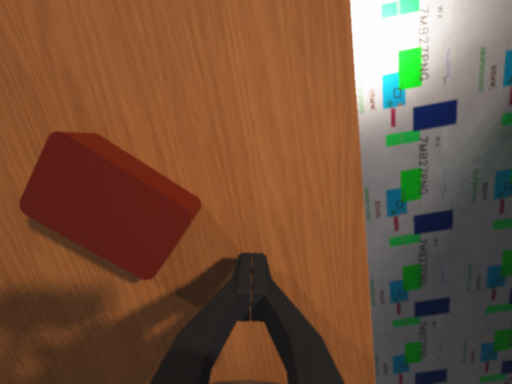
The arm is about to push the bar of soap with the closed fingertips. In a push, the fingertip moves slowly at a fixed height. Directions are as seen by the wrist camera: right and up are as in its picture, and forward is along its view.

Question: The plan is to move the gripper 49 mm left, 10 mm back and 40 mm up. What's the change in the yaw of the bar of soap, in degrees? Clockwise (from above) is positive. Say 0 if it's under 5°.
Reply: -17

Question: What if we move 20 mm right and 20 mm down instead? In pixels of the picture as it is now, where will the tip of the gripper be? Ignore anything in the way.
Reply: (282, 295)
